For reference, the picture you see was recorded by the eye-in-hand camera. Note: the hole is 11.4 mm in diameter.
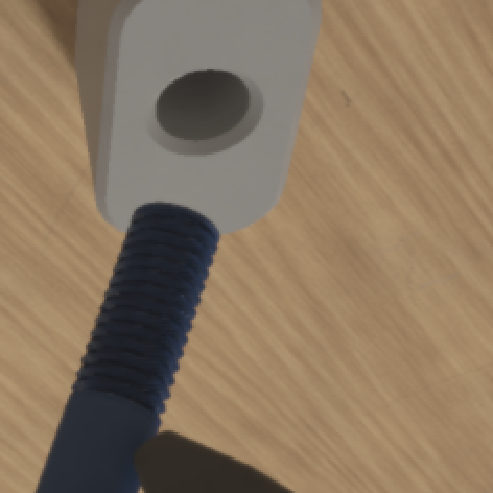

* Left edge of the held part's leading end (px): (134, 217)
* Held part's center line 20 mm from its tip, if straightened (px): (207, 368)
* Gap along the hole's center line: 22.1 mm
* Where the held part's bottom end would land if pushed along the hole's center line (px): (149, 93)

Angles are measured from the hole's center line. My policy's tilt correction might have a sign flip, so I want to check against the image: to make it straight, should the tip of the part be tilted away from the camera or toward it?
The tip should be tilted away from the camera.

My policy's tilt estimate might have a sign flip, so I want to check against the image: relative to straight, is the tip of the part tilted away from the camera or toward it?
The tip is tilted toward the camera.
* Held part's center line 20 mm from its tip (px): (122, 387)

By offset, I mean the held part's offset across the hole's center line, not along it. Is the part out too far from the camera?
No
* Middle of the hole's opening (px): (204, 113)
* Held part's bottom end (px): (176, 224)

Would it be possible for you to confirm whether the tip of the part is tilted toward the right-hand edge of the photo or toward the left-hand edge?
It is tilted toward the right-hand edge.
